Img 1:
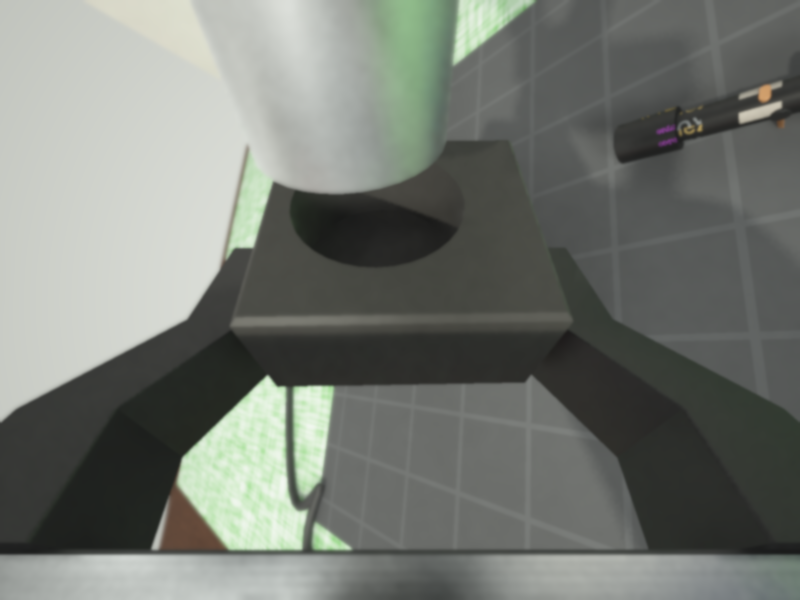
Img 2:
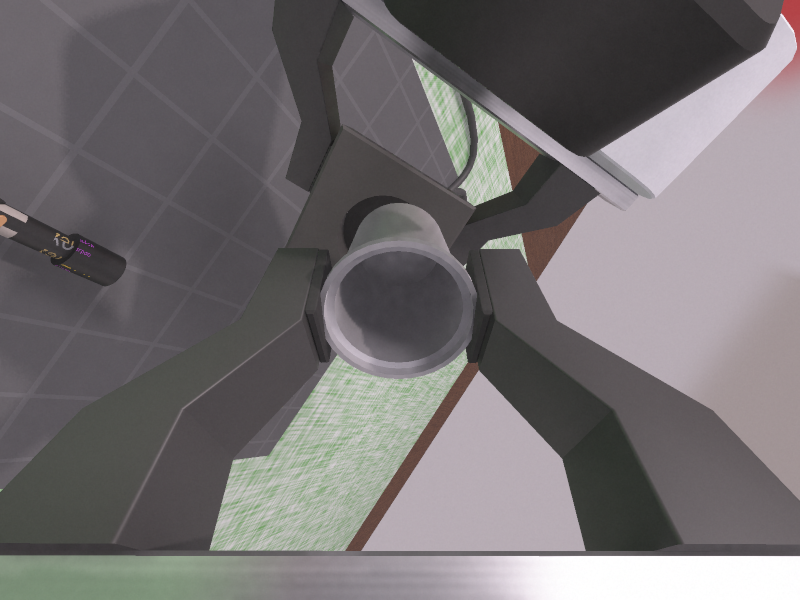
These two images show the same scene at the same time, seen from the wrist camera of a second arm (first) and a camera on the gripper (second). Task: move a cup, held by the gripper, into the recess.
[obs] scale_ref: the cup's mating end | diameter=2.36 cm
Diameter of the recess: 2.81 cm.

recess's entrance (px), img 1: (377, 200)
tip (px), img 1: (350, 137)
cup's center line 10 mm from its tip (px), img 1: (336, 41)
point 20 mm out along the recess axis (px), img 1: (369, 62)
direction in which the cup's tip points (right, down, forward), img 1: [0.03, 0.63, 0.77]
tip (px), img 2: (398, 247)
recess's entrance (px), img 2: (383, 243)
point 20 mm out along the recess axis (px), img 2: (381, 264)
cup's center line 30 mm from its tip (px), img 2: (398, 302)
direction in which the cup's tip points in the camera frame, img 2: [0.00, -0.48, 0.88]
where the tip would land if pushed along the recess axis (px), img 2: (398, 235)
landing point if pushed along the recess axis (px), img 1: (360, 219)
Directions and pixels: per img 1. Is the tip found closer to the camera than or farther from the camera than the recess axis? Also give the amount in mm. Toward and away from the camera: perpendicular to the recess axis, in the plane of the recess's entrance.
closer, 4.0 mm
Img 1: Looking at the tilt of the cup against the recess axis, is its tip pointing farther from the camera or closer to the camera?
closer
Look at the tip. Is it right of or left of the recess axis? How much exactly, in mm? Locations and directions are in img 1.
left, 3.0 mm
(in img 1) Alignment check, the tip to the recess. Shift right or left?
right
